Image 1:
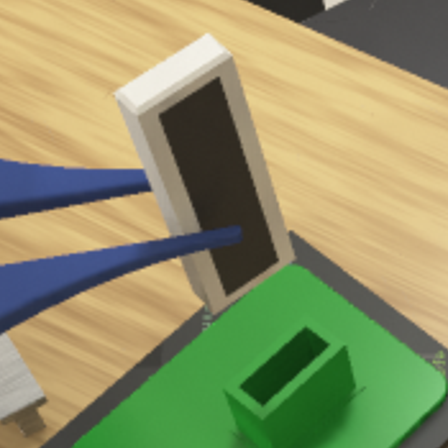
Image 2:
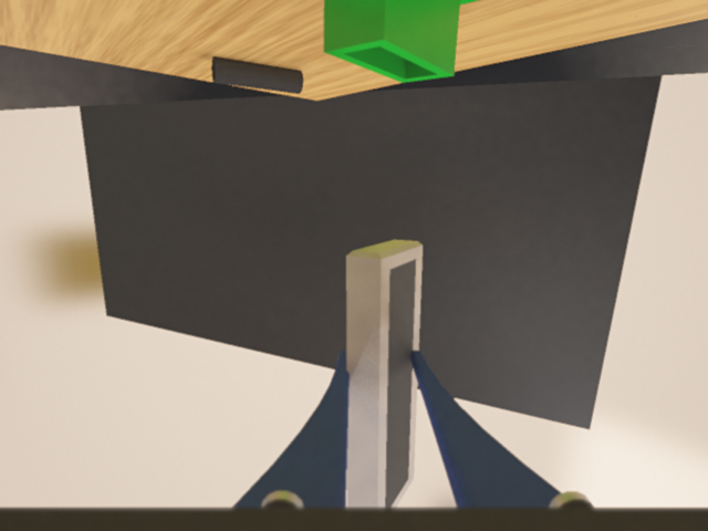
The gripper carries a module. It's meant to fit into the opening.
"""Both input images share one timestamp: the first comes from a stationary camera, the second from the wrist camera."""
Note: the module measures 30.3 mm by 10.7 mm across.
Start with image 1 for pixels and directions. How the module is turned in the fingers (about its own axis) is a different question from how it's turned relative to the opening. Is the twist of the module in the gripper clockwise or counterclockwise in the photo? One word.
counterclockwise
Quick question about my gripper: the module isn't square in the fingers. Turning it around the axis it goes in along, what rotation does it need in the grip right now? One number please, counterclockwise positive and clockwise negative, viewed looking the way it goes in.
-30°
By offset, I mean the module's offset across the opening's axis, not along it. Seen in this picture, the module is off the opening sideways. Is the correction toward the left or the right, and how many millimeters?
Toward the right, 3.4 mm
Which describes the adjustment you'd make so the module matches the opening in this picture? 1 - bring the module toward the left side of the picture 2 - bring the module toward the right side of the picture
2
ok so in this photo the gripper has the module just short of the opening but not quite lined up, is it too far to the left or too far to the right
too far to the left
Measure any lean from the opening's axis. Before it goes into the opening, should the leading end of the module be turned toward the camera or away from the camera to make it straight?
away
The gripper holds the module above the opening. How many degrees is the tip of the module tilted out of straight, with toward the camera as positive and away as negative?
+2°
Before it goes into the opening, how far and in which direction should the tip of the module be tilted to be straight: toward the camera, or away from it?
2° away from the camera
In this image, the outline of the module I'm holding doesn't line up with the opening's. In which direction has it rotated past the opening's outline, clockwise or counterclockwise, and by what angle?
Clockwise, 8°.
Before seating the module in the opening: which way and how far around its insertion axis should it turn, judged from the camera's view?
counterclockwise 8°
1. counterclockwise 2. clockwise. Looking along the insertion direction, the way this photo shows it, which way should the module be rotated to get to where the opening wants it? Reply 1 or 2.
1
